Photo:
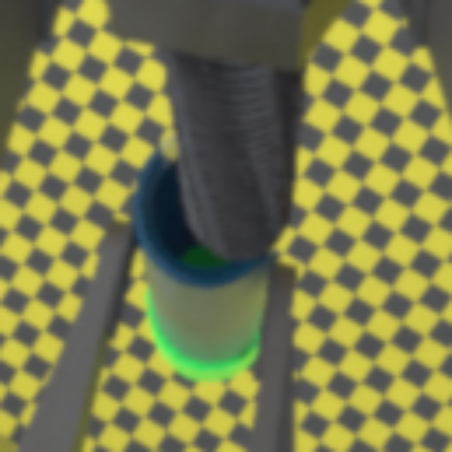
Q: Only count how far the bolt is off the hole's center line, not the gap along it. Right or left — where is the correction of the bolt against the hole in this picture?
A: Left
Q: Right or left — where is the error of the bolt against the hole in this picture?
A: Right
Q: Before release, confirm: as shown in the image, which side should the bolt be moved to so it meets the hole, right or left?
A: Left
